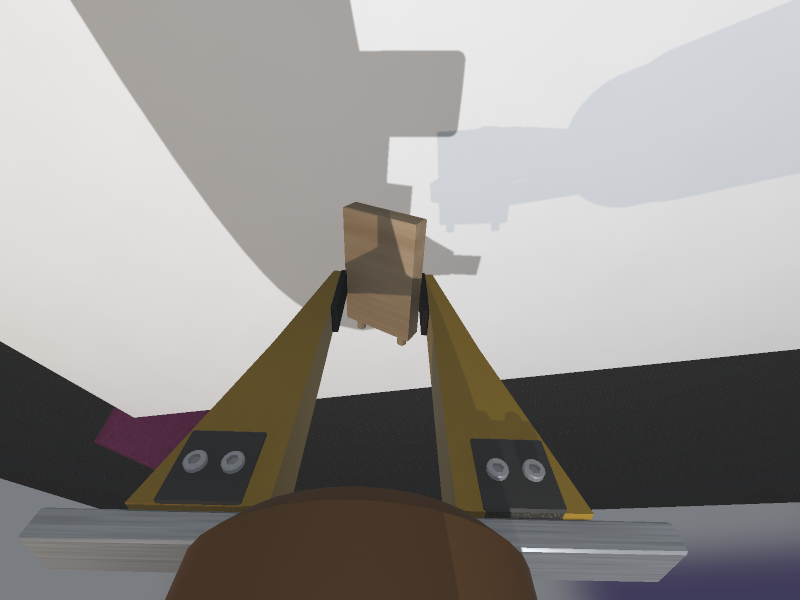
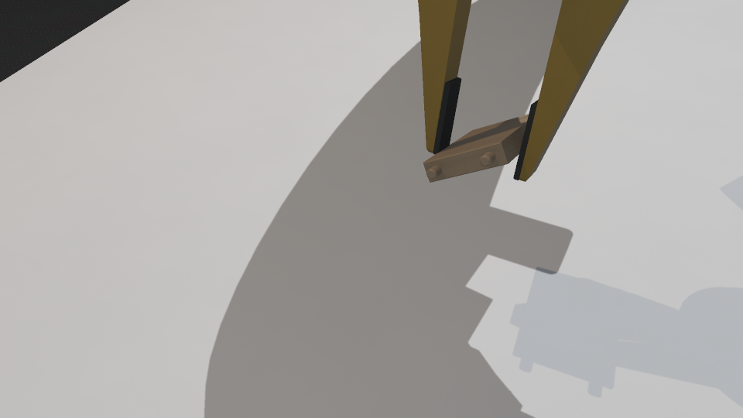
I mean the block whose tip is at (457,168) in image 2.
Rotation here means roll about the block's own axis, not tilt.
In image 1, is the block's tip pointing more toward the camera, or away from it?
away
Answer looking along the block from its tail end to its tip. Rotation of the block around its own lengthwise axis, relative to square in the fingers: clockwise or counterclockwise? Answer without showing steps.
clockwise
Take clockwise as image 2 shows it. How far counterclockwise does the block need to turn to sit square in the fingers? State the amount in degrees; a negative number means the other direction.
-31
